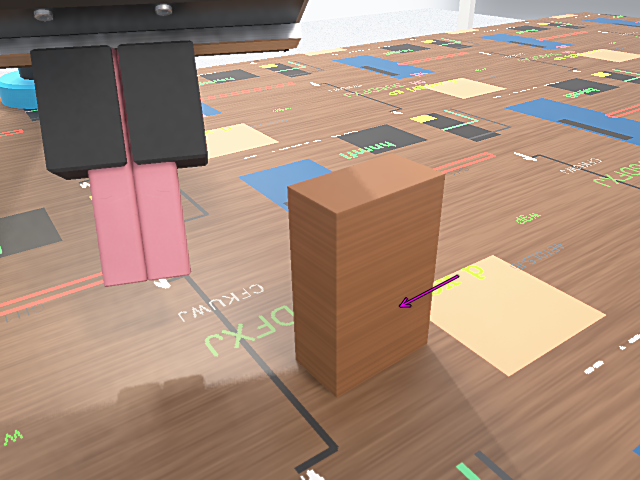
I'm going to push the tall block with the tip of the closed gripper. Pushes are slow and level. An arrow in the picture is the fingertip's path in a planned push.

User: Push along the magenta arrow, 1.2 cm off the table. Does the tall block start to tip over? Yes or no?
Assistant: No
